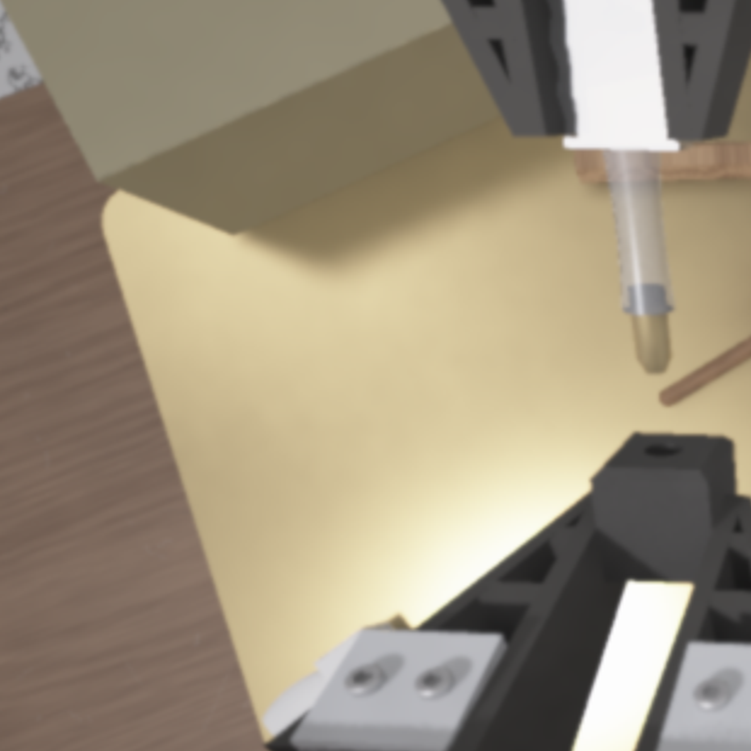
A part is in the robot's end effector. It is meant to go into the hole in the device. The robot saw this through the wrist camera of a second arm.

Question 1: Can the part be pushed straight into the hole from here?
Yes. It's lined up and straight, so push it straight in.
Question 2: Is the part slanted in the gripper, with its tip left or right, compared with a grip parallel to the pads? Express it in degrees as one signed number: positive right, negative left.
0.0
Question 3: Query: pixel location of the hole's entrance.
[663, 449]
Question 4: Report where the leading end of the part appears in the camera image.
[655, 371]
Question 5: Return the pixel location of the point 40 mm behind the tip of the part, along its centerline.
[620, 45]
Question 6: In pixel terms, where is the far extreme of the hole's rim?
[662, 443]
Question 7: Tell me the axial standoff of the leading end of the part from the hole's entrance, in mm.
12 mm
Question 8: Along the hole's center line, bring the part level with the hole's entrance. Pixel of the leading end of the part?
[664, 449]
